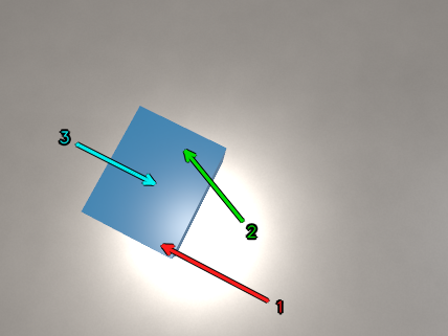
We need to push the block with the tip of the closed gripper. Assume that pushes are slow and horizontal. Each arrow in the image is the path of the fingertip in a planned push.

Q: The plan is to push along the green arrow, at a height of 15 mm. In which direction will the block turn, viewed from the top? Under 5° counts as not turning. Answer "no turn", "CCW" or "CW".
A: CCW
